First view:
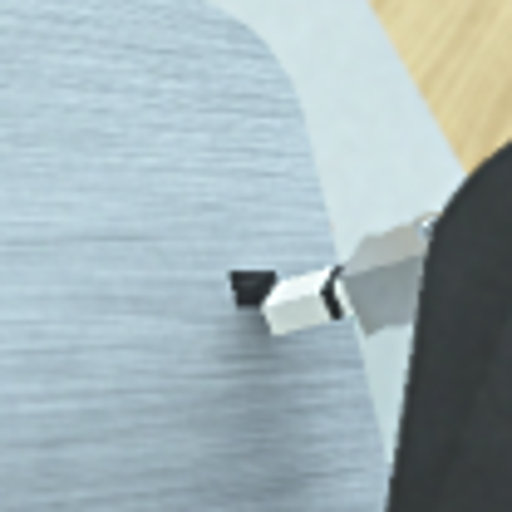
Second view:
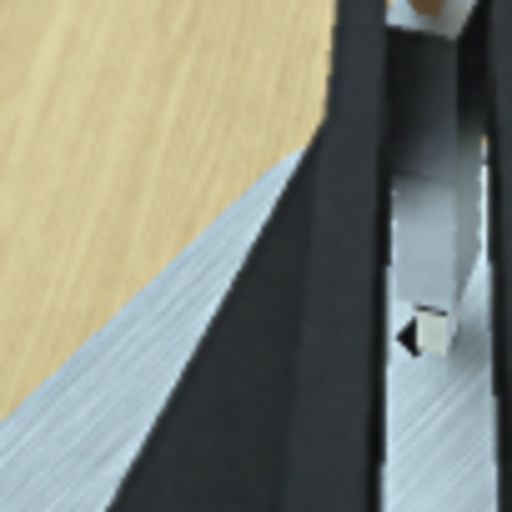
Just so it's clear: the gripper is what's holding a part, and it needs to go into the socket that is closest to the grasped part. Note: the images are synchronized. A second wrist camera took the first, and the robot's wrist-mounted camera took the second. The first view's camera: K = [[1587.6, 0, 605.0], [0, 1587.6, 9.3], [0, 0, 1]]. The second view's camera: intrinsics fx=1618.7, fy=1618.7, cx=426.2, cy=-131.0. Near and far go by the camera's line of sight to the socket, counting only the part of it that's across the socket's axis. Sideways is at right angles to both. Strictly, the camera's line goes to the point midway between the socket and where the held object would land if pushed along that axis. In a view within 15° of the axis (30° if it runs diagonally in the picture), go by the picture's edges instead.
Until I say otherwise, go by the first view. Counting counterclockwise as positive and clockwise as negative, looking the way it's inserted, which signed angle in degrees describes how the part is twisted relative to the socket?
36.3°

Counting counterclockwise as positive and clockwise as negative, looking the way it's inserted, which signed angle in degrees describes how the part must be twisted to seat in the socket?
-36.3°

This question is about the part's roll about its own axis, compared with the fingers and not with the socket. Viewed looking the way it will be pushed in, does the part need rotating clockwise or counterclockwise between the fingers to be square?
counterclockwise

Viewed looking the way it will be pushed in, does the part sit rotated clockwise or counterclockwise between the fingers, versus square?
clockwise

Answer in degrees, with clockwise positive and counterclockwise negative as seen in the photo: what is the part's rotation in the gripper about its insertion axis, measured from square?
+18.3°

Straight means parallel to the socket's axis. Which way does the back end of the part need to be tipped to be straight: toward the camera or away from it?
The back end needs to be tipped toward the camera.

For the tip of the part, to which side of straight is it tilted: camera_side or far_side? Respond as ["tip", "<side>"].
["tip", "camera_side"]

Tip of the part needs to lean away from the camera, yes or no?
Yes

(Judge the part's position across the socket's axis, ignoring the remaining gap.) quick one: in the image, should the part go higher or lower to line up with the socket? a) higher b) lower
a

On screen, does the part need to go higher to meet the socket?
Yes

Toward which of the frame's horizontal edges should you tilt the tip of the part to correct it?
Toward the bottom edge
